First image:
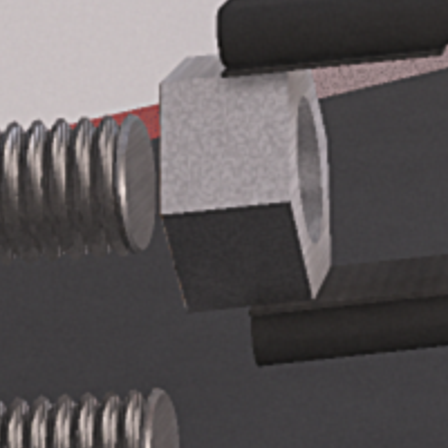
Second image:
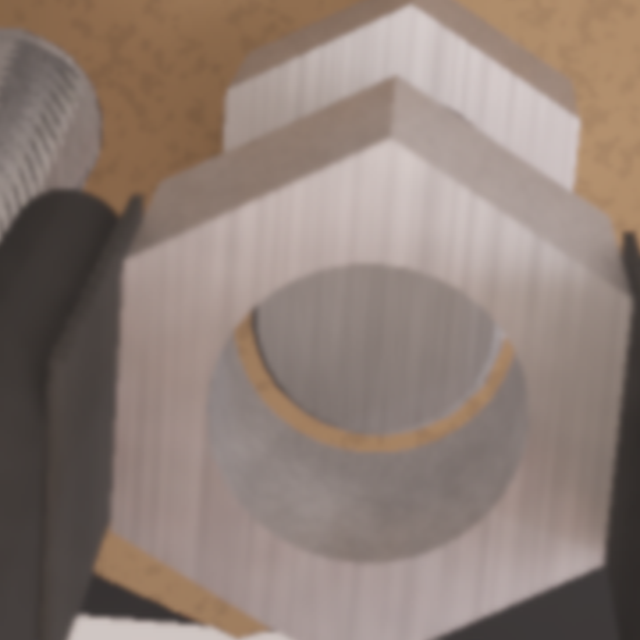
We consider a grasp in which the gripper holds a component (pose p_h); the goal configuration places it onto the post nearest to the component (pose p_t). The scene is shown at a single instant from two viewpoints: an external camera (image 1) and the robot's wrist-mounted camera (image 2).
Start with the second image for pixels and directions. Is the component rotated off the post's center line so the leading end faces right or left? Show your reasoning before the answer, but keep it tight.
Leading end at (376, 320)
20 mm back along its center line: (368, 413)
If it were straight, that would be at (362, 406)
The difference has a component of 7.9 px right
At about 12.99 px/mm, that's 7.9 / 12.99 = 0.6 mm
Its tail end leans asin(0.6 / 20) = 2° that way, so its leading end points left
Answer: Left
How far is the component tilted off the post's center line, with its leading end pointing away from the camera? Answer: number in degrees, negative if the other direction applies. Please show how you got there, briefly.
If it were straight, the component would be seen about 20° from end-on
It's seen about 21° from end-on
Its tail end leans 21 - 20 = 1° away from the camera, so its leading end points toward the camera
Answer: -1
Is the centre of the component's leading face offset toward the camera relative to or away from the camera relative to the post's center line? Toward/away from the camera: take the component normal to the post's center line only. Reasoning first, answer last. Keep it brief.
The second image: leading end at (376, 320), post at (376, 319)
The first image: leading end at (185, 182), post at (140, 183)
Let g be the gap along the axis, d the offset away from the second image's camera, and s the offset to the right in the second image
s ≈ 0.0 mm
In the second image it looks 0.1 mm out along the axis: 0.33 g + 0.94 d = 0.1
In the first image it looks 7.0 mm out along the axis: 0.97 g + 0.23 d - 0.03 s = 7.0
Solving: g = 7.8 mm, d = -2.6 mm
Answer: Toward
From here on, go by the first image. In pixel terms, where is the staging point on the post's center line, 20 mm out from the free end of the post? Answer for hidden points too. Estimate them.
(262, 175)
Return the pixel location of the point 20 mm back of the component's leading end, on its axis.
(307, 170)
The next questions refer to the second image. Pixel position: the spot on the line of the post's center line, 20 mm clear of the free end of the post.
(362, 401)
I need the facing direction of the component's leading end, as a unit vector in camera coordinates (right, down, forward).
[-0.03, -0.23, 0.97]
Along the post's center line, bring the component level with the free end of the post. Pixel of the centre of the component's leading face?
(381, 291)
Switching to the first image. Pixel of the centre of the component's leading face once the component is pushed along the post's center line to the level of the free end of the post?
(136, 186)
